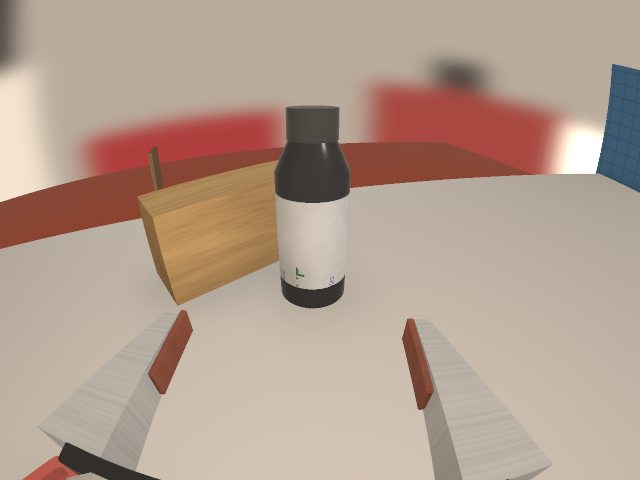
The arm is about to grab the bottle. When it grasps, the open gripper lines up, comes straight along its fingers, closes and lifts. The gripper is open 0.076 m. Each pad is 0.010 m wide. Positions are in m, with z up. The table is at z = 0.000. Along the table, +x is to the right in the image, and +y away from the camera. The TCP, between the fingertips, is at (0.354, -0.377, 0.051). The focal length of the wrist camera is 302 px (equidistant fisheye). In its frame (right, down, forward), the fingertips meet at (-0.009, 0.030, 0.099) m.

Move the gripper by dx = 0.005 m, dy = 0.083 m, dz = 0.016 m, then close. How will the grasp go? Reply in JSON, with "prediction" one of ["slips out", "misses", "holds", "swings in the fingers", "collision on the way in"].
{"prediction": "holds"}

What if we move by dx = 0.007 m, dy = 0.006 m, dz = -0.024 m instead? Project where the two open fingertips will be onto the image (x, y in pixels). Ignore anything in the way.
(225, 352) and (407, 357)

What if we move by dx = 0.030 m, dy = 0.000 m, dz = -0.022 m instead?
(275, 363) and (461, 359)

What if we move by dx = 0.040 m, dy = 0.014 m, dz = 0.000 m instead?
(301, 299) and (486, 298)

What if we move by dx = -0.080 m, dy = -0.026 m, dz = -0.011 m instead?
(30, 354) and (164, 397)

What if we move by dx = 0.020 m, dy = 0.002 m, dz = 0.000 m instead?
(242, 320) and (453, 321)

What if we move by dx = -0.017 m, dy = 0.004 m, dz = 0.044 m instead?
(121, 203) and (366, 202)

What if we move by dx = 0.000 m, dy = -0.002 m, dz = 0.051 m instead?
(151, 185) and (435, 187)

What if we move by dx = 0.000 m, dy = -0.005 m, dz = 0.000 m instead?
(185, 330) and (407, 339)
